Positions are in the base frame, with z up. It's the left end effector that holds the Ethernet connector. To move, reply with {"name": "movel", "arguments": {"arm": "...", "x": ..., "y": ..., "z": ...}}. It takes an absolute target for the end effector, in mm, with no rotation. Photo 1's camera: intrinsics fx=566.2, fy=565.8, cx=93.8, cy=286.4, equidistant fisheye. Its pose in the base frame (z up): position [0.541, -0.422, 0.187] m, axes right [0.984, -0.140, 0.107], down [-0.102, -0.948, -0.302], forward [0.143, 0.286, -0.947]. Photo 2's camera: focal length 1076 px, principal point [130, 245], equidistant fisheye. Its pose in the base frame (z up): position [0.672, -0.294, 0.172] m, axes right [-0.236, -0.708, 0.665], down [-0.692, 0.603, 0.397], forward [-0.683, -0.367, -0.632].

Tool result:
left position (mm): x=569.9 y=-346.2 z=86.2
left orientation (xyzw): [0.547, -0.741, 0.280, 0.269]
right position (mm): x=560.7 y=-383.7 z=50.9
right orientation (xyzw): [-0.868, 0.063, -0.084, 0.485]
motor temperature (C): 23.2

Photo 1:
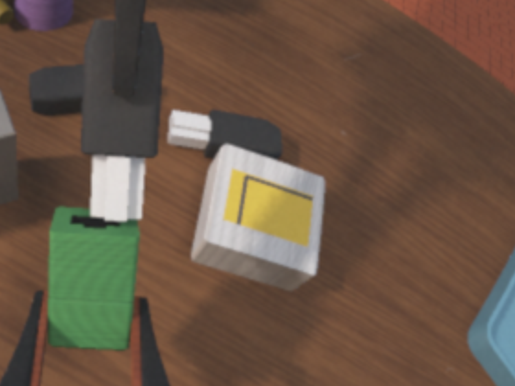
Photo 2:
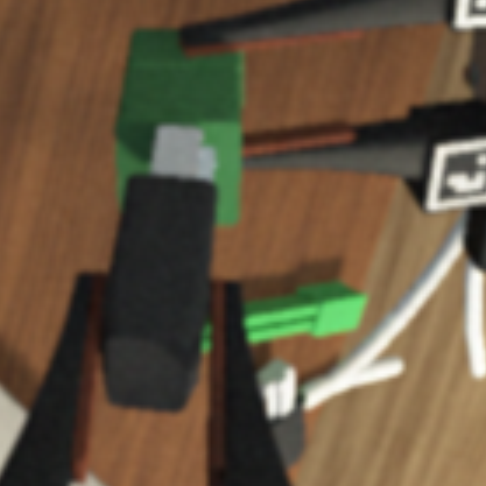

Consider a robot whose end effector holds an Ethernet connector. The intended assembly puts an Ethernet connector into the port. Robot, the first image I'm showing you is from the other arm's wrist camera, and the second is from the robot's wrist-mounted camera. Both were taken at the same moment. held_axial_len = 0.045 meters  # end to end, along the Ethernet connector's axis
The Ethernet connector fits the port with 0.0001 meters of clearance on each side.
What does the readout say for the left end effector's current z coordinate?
86.2 mm
